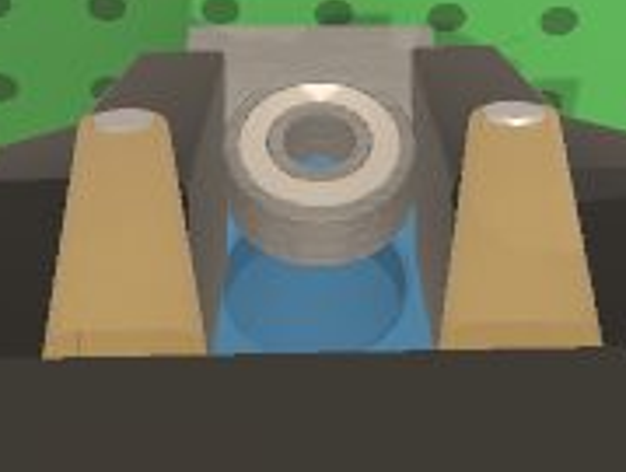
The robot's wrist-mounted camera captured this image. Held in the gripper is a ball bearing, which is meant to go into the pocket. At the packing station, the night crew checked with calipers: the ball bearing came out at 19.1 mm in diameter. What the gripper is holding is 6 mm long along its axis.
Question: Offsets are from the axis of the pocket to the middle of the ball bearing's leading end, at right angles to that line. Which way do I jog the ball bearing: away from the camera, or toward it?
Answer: away
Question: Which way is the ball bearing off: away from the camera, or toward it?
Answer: toward
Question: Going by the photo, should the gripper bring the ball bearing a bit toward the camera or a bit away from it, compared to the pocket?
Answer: A bit away from the camera, 2.6 mm.
